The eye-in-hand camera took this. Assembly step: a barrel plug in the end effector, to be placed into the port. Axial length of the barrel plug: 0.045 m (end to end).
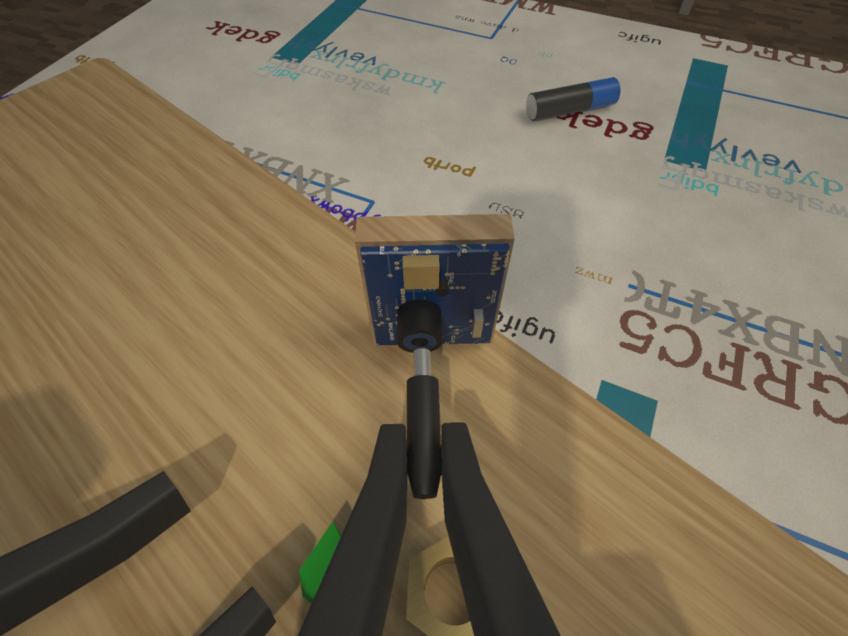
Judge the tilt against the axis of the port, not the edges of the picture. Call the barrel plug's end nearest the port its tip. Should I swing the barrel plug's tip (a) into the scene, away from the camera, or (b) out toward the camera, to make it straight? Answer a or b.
a

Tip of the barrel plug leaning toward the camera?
Yes

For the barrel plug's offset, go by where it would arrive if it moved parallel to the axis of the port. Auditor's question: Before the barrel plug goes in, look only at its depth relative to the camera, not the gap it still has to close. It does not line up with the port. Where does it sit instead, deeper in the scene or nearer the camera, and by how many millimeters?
Nearer the camera, 2.3 mm

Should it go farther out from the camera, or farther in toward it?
Farther out from the camera, 2.3 mm.

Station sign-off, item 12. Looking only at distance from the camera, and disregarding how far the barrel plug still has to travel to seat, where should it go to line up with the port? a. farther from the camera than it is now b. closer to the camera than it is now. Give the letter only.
a

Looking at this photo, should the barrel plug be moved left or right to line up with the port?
It should be moved left.

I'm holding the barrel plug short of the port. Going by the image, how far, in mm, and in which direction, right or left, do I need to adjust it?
0.6 mm, left
